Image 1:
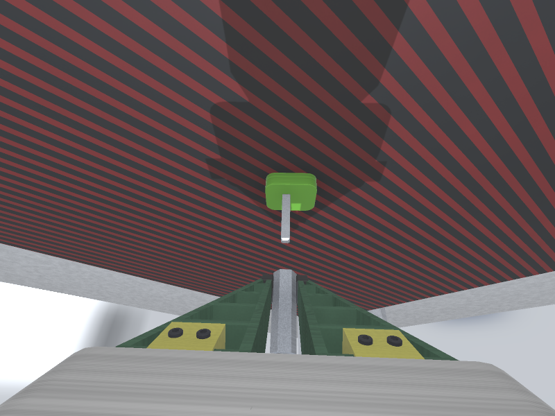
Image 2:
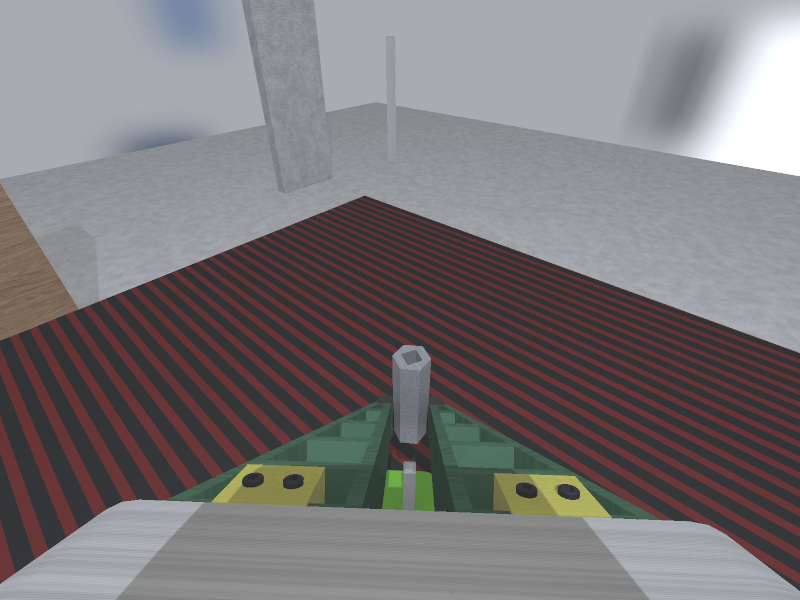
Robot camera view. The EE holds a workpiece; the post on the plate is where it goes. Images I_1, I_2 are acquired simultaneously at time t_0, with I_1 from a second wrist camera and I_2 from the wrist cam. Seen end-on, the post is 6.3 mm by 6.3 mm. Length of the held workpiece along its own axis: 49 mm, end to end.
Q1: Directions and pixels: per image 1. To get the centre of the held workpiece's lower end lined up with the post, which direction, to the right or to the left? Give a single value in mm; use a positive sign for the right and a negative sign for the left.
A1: -0.3
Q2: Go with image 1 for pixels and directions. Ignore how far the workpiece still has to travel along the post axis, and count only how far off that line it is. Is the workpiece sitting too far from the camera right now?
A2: Yes
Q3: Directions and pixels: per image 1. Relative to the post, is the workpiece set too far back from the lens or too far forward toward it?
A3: Too far back from the lens, 5.5 mm.
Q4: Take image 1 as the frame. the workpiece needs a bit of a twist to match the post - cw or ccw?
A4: cw
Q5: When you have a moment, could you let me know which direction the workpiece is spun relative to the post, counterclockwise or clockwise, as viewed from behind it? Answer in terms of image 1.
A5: Counterclockwise
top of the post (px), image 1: [285, 241]
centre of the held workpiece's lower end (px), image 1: [284, 272]
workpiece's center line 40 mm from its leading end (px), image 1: [283, 336]
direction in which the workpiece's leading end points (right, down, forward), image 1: [0.04, -0.82, 0.57]
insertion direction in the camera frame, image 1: [0.04, -0.82, 0.57]
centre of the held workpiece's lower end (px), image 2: [410, 430]
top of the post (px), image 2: [409, 465]
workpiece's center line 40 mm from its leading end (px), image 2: [411, 373]
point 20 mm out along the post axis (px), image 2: [410, 442]
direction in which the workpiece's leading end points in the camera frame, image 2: [0.00, 0.80, 0.60]
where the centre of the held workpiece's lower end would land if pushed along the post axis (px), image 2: [409, 455]
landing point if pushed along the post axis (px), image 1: [285, 245]
